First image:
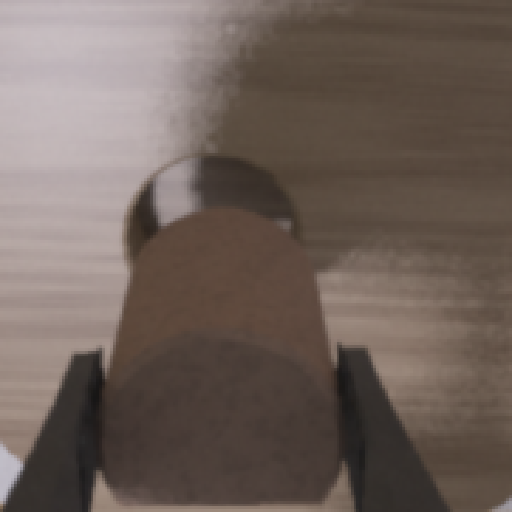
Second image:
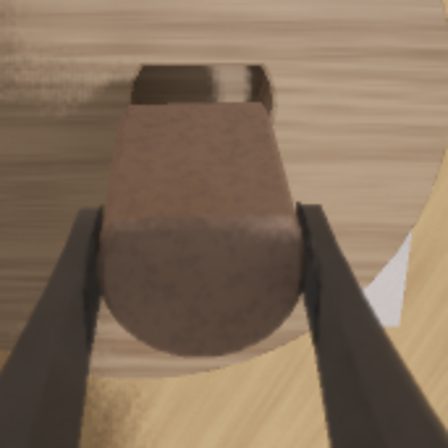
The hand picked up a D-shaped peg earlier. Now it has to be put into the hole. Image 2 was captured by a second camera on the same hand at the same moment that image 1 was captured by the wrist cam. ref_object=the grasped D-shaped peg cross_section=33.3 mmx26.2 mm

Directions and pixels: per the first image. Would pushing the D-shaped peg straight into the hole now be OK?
No. Move the D-shaped peg 2.4 mm left and 1.2 mm closer to the camera. Then guide it straight in.
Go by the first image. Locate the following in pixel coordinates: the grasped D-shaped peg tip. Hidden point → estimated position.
(222, 297)
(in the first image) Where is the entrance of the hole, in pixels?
(212, 241)
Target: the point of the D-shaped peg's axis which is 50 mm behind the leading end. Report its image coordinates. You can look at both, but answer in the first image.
(220, 431)
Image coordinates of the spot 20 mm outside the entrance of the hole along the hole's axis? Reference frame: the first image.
(210, 275)
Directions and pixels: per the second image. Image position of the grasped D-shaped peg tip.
(195, 144)
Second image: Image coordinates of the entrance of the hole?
(201, 106)
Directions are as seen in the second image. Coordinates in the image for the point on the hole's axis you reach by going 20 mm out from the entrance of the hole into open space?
(205, 137)
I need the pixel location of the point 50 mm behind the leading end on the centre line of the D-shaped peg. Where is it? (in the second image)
(201, 260)
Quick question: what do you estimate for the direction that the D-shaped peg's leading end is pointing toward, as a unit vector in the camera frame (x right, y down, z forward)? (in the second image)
[0.00, -0.42, 0.91]
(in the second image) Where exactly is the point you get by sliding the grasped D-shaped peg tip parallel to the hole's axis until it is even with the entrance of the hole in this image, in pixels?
(191, 100)
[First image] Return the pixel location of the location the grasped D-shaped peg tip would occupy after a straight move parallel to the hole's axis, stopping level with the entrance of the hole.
(224, 247)
